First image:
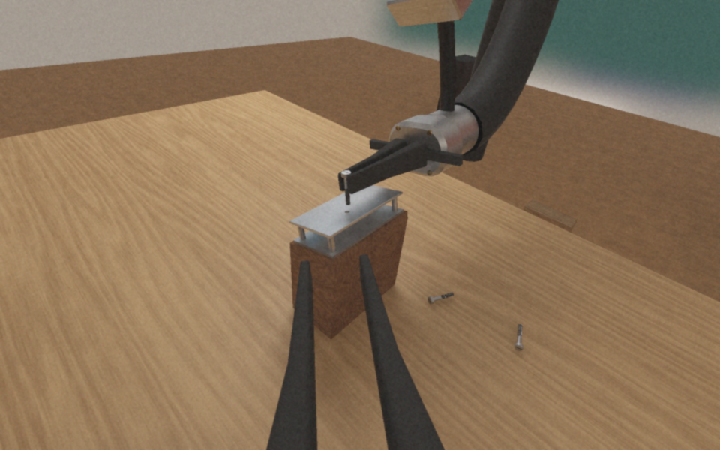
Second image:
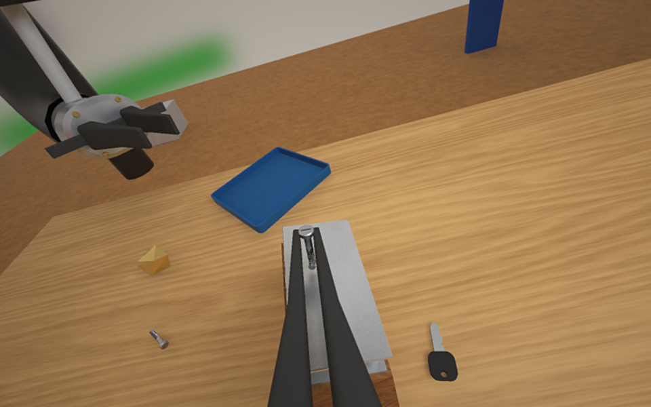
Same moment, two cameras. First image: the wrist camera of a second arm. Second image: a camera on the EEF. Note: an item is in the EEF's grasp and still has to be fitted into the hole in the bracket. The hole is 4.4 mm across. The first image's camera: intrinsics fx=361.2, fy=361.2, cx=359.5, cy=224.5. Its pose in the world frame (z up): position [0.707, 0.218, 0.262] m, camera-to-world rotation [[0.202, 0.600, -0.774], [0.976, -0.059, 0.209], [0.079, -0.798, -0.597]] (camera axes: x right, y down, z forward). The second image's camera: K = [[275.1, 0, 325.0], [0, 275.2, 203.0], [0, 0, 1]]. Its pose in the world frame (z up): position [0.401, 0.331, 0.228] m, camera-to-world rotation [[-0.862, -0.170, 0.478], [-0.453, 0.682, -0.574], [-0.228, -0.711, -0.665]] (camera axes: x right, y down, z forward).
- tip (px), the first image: (348,204)
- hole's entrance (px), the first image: (347,211)
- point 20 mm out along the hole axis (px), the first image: (344,188)
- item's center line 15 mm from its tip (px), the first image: (347,187)
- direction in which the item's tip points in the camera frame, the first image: [0.04, 0.85, 0.53]
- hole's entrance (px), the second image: (312,266)
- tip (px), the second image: (312,263)
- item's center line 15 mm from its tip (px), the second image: (309,245)
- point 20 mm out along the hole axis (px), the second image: (311,243)
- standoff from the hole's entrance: 5.7 mm
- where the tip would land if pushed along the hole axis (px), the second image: (312,269)
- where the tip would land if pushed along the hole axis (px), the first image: (349,210)
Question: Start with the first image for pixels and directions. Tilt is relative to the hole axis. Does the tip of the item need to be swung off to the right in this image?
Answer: Yes.
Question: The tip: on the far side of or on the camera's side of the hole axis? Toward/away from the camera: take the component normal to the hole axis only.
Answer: far side
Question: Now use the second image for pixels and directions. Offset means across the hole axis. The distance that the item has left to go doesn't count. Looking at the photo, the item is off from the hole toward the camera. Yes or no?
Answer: Yes
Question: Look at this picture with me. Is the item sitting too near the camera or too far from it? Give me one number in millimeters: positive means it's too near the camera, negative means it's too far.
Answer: +2.0 mm
